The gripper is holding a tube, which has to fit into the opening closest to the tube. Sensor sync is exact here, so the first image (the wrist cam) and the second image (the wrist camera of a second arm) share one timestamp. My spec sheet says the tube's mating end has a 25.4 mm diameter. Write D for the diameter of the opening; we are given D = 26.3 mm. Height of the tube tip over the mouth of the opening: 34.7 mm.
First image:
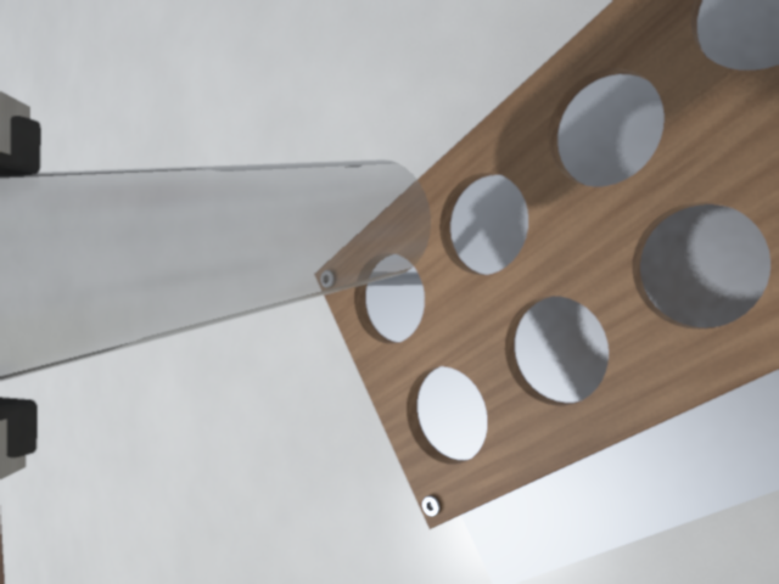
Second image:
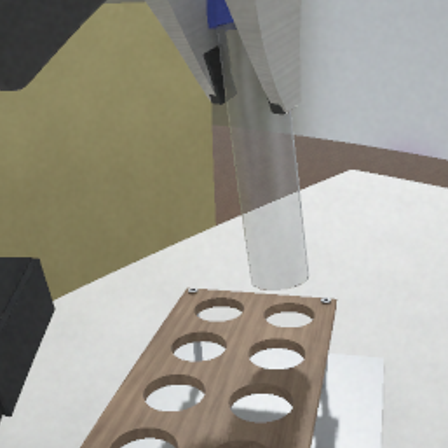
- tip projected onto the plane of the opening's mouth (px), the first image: (470,228)
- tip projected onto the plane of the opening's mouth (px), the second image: (280,349)

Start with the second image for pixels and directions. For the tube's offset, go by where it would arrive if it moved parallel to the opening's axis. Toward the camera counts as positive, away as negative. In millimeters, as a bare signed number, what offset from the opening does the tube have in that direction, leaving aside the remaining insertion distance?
-3

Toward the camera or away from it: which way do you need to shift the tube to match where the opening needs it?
Toward
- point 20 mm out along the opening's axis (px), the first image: (437,218)
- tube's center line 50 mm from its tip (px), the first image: (187,248)
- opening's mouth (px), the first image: (481,223)

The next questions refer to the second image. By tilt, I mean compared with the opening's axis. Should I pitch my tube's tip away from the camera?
Yes.
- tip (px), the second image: (280,281)
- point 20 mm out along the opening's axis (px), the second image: (276,314)
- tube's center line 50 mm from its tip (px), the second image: (266,166)

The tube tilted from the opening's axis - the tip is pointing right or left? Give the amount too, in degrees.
right, 6.8°
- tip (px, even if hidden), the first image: (385,218)
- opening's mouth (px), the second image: (276,353)
